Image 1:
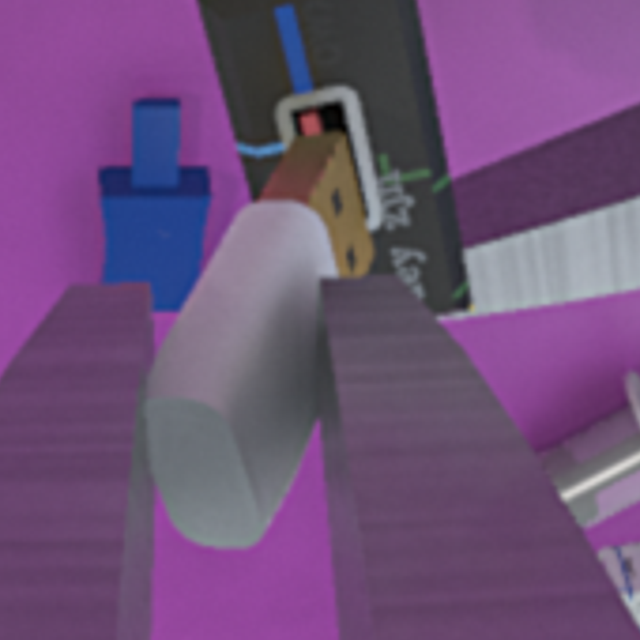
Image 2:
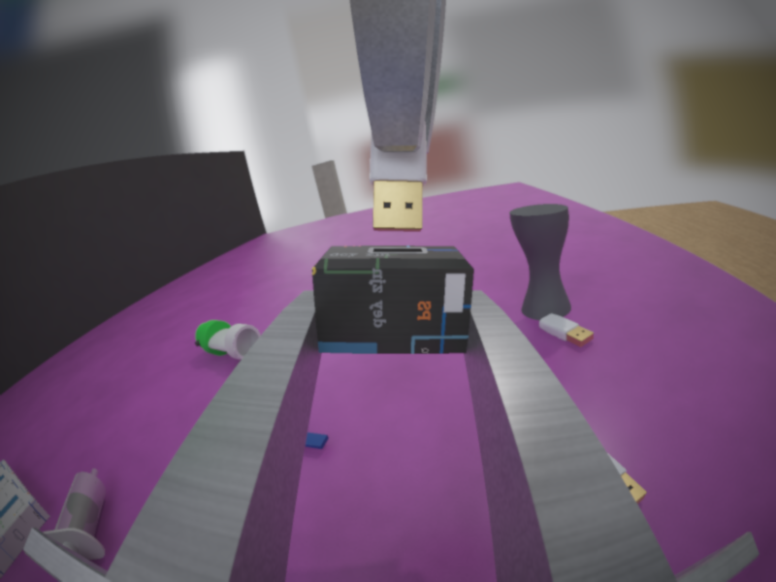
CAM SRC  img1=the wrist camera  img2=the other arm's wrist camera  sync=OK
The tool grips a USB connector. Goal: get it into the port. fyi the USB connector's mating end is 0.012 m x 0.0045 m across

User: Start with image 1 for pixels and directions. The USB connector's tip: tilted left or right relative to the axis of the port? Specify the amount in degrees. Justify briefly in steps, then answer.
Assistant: Tip at [335, 195]
30 mm back along its center line: [220, 432]
If it were straight, that would be at [373, 423]
The difference has a component of 153.6 px left
At about 15.37 px/mm, that's 153.6 / 15.37 = 10.0 mm
Its back end leans asin(10.0 / 30) = 19° that way, so its tip points right
=> right, 19°
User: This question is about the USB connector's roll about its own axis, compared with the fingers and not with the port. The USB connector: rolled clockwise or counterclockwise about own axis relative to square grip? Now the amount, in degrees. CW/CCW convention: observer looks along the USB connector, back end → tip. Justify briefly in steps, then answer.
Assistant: Across its tip, its midline runs from [310, 197] to [360, 193]
Square in the fingers, that would run from [309, 191] to [361, 199]
So it's rolled about 14° counterclockwise
=> counterclockwise, 14°
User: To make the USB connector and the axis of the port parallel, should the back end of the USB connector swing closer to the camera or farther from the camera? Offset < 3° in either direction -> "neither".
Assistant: neither
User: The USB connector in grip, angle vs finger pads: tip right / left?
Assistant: right
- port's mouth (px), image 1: [330, 165]
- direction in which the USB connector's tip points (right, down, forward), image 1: [0.32, -0.56, 0.77]
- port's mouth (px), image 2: [397, 250]
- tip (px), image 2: [397, 230]
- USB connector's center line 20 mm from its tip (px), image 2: [398, 155]
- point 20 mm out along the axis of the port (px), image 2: [397, 169]
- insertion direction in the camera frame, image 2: [0.00, 0.94, 0.33]
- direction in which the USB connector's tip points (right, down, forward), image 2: [-0.02, 1.00, 0.00]
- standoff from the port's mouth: 5.1 mm
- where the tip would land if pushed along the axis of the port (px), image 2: [397, 250]
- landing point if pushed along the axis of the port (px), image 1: [330, 166]
